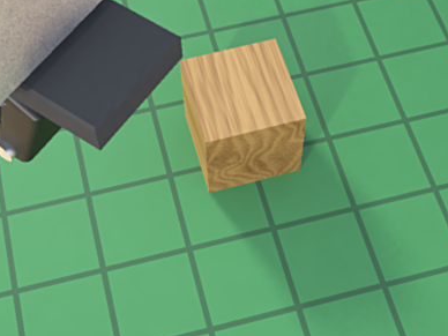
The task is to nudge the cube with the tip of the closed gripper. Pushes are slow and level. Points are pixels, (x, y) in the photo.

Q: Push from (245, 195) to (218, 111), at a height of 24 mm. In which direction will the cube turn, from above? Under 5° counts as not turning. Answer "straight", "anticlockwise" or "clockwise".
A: clockwise
